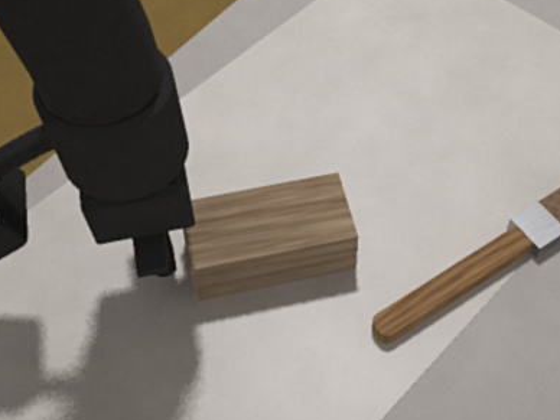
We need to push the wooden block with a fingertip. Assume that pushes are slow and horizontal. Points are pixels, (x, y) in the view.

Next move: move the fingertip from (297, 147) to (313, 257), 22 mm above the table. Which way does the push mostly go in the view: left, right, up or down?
down

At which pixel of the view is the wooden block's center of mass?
(269, 236)

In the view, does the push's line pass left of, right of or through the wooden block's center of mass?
Right of it

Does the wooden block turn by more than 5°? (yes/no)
yes
